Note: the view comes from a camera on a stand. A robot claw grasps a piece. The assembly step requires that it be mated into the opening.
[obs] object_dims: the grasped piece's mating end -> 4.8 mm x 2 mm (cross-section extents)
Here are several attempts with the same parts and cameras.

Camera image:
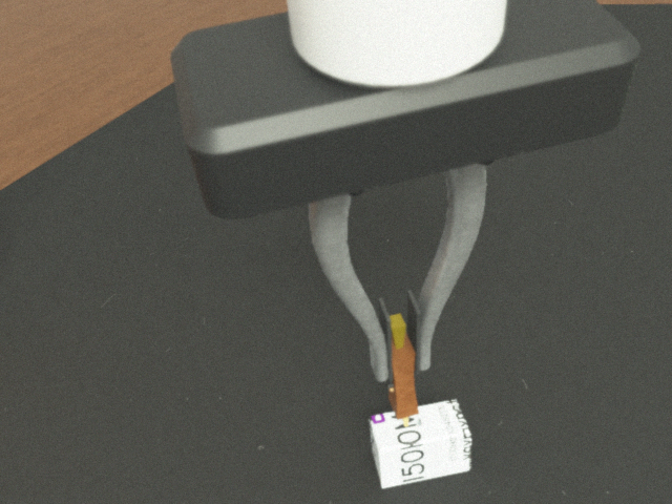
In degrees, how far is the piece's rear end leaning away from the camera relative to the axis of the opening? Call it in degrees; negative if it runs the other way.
-6
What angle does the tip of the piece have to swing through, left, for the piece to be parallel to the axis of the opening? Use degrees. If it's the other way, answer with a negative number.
1
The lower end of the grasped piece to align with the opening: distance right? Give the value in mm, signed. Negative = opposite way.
5.7
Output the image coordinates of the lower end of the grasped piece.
(405, 422)
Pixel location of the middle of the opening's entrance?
(418, 421)
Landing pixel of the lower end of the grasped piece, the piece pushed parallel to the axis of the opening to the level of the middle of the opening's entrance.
(405, 426)

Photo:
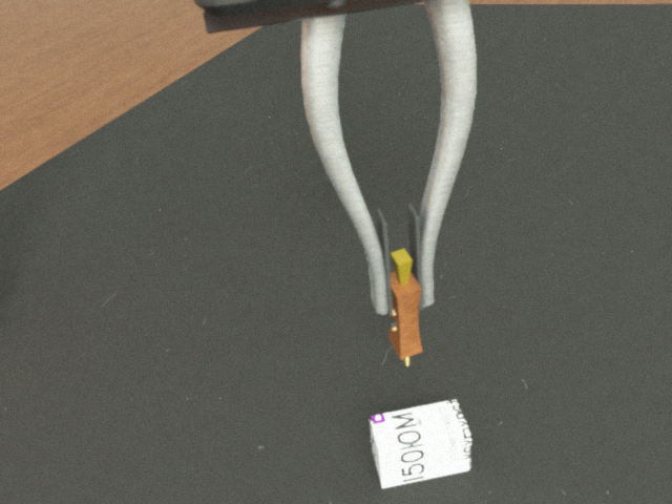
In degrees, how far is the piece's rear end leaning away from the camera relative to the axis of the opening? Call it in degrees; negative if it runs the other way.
-11
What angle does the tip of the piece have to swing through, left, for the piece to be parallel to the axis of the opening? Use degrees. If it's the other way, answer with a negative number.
-1
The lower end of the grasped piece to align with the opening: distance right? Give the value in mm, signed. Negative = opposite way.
3.9
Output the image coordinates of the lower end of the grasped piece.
(406, 361)
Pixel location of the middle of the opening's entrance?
(418, 421)
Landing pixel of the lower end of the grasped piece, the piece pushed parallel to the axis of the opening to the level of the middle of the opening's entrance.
(409, 412)

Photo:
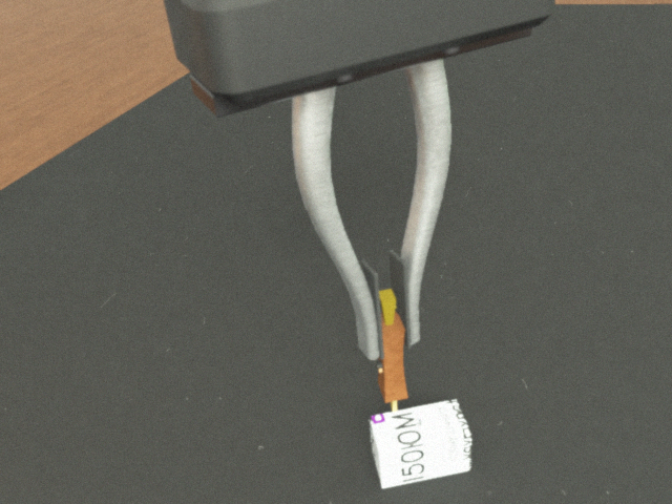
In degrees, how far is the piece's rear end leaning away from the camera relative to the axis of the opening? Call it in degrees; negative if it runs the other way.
-2
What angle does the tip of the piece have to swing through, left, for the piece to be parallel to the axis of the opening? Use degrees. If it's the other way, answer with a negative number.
0
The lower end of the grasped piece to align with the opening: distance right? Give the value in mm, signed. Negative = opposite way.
10.0
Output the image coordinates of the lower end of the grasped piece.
(393, 408)
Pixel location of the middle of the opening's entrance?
(418, 421)
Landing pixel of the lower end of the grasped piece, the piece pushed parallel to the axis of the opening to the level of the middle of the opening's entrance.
(395, 426)

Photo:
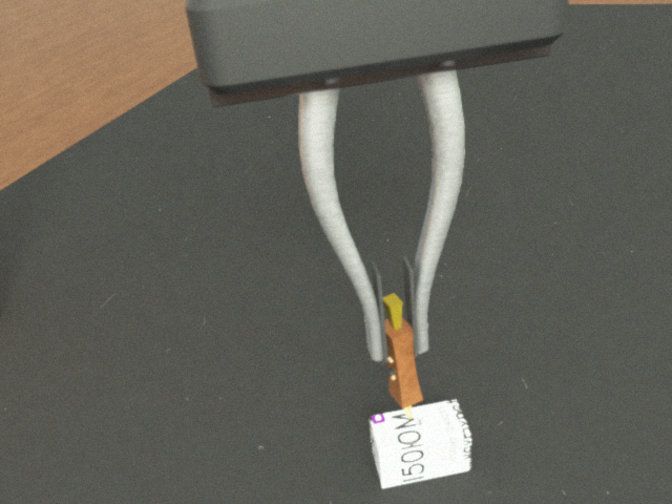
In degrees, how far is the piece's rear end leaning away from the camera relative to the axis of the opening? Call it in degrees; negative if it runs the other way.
1
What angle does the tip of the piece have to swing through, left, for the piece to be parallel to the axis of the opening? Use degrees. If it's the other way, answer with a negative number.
4
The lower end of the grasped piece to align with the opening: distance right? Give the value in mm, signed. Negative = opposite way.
4.1
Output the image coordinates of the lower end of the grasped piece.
(408, 414)
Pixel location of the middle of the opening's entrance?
(418, 421)
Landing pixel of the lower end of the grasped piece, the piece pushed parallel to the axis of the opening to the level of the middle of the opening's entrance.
(409, 425)

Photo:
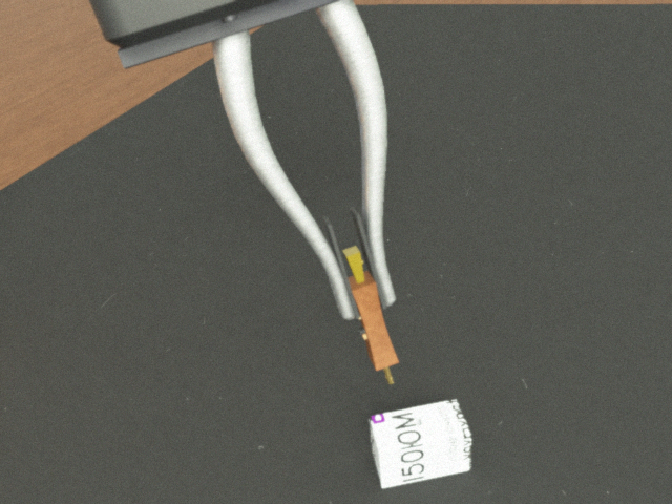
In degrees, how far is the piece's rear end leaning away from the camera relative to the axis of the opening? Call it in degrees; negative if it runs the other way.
8
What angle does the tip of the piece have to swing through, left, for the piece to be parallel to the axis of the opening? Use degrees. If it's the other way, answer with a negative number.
10
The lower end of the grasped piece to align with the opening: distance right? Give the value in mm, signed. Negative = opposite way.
10.8
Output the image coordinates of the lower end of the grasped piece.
(390, 381)
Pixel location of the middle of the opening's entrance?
(418, 421)
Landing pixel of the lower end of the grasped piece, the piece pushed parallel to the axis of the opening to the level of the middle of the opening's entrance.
(393, 424)

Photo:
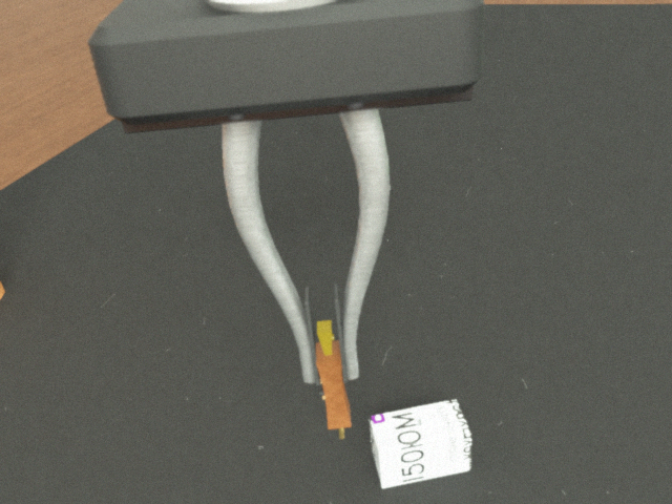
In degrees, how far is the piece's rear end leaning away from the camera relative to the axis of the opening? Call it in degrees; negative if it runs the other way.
-1
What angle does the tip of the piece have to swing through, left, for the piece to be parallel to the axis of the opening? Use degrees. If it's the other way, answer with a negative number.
1
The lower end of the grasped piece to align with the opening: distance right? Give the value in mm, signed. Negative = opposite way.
33.0
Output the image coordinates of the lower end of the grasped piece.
(341, 434)
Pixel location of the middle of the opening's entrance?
(418, 421)
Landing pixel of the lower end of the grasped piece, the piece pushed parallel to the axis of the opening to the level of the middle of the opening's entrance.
(342, 436)

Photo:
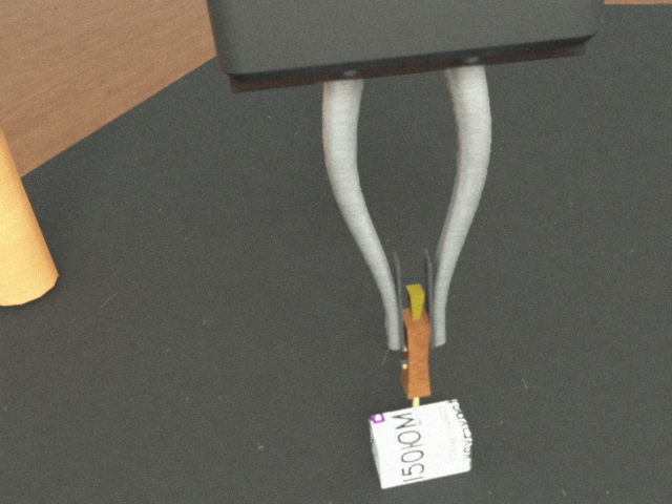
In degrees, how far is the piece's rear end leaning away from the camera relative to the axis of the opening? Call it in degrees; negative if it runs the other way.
0
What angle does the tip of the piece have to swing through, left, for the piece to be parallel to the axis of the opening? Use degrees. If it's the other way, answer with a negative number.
-2
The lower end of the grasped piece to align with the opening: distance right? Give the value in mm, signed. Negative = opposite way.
1.1
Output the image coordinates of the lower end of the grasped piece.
(415, 406)
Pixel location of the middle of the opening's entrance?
(418, 421)
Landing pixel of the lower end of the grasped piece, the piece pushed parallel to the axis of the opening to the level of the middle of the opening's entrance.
(416, 422)

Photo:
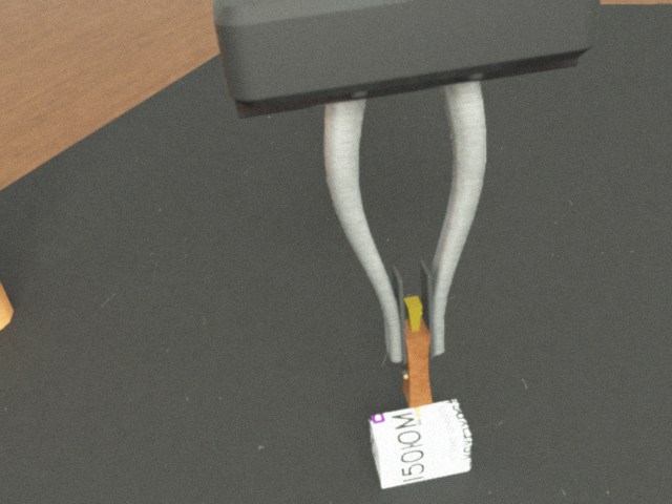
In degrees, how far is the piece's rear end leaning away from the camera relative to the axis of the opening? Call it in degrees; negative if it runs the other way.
0
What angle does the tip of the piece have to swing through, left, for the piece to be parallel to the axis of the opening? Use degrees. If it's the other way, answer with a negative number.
0
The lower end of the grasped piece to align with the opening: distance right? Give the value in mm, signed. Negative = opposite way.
0.0
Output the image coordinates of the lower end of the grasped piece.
(418, 415)
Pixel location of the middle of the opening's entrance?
(418, 421)
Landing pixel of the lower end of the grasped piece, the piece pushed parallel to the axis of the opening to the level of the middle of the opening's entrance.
(418, 421)
